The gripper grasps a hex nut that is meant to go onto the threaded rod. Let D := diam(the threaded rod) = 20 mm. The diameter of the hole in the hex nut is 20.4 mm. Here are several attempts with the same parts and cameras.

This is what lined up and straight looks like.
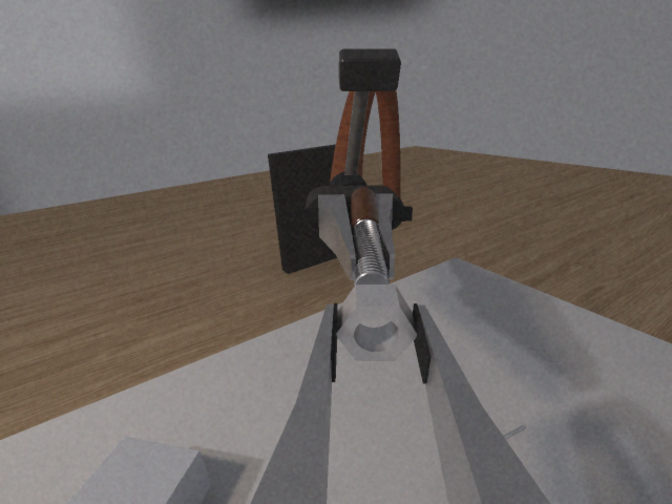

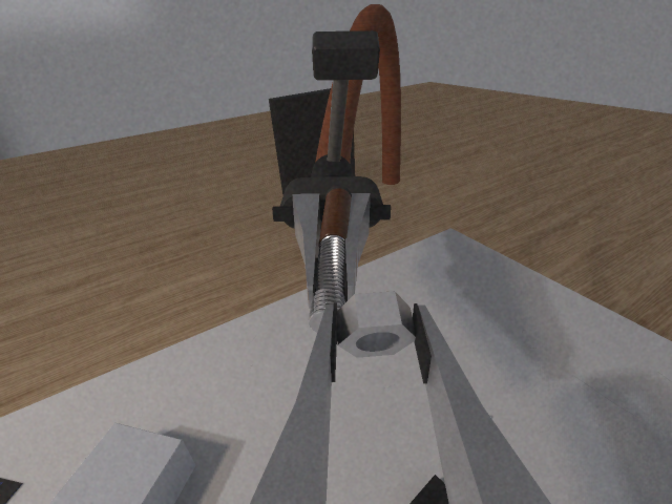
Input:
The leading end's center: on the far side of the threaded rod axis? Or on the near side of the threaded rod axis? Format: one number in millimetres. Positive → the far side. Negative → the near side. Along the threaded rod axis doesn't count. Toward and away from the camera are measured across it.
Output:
-20

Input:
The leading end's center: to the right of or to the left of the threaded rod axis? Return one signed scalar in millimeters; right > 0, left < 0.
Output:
24
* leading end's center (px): (372, 309)
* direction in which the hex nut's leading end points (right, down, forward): [-0.08, -0.78, 0.62]
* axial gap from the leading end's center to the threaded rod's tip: 7 mm

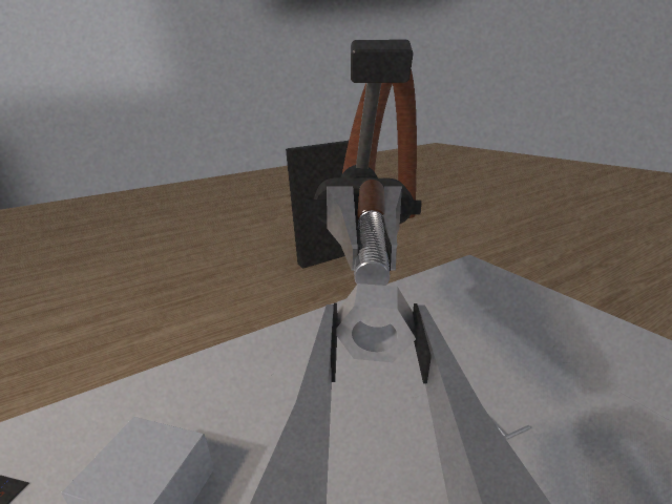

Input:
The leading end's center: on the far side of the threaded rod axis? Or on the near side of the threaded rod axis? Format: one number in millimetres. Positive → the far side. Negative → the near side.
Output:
5

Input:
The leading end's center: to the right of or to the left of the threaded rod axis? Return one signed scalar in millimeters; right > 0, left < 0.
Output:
2
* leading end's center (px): (376, 311)
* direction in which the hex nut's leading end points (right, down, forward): [0.14, -0.50, 0.85]
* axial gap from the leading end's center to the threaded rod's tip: 23 mm

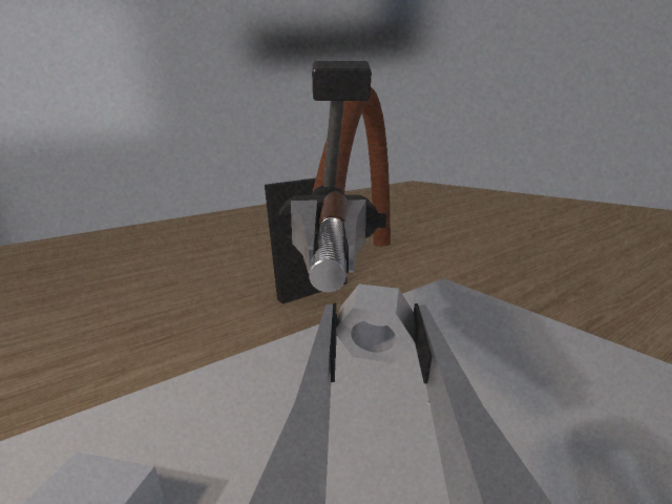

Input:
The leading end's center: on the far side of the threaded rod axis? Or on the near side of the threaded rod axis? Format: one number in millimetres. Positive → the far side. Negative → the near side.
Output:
11

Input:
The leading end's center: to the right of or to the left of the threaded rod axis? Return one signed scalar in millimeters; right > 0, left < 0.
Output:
25
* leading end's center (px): (377, 311)
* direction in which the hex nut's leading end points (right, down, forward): [0.21, -0.56, 0.80]
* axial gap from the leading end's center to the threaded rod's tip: 16 mm
